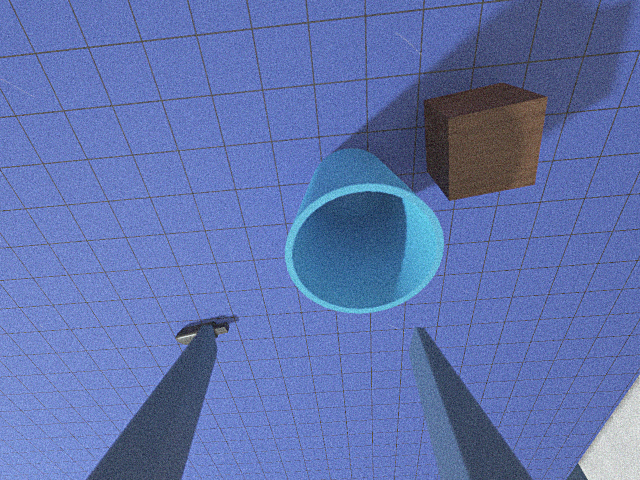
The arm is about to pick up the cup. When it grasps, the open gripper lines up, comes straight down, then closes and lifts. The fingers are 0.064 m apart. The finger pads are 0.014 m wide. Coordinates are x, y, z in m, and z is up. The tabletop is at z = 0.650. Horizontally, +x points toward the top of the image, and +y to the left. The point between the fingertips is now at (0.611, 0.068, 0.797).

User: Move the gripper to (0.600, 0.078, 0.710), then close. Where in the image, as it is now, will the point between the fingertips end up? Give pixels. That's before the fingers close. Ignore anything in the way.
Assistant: (297, 227)

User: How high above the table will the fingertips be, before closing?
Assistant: 0.060 m

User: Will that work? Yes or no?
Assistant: Yes
